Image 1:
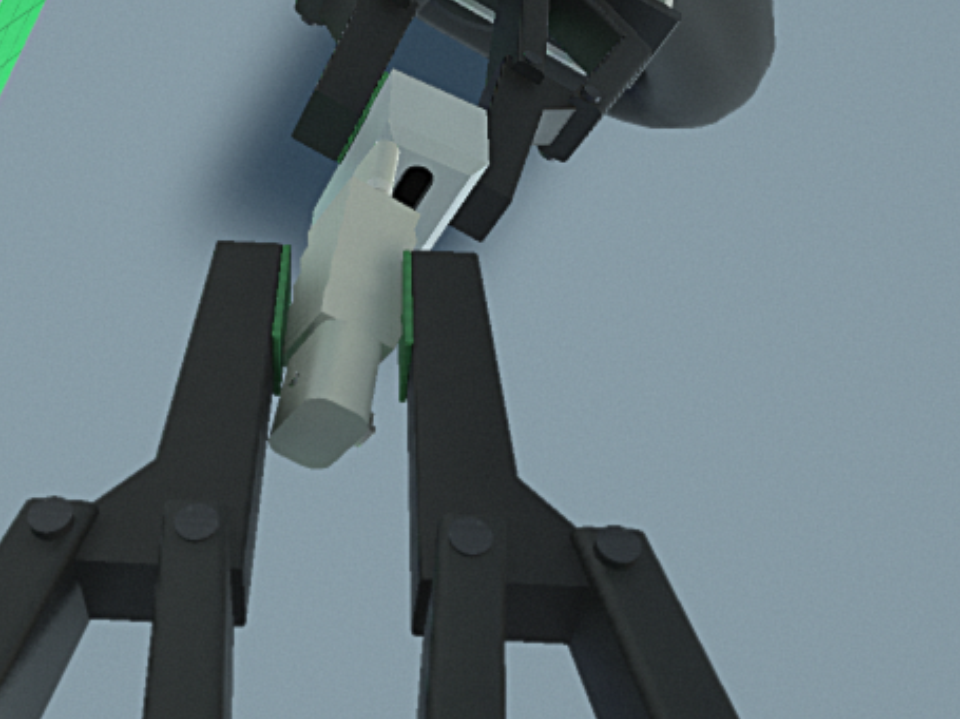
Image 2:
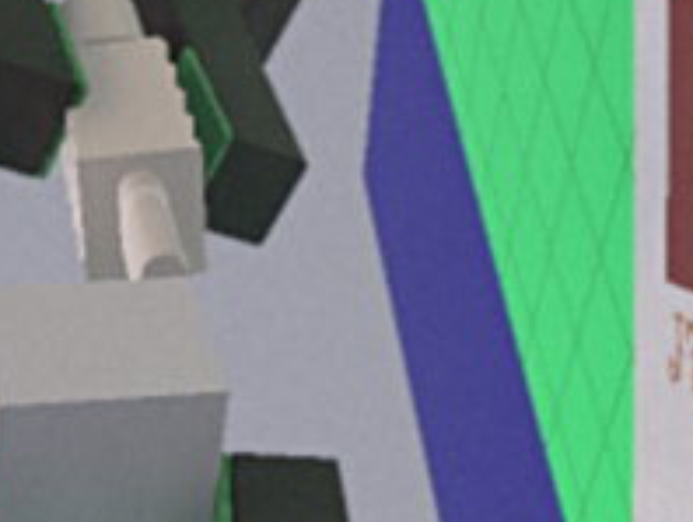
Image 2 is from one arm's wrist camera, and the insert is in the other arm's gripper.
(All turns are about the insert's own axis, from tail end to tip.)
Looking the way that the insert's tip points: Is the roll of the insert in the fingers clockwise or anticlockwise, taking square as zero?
Clockwise
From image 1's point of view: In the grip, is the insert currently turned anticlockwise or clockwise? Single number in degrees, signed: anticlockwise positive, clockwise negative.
-28
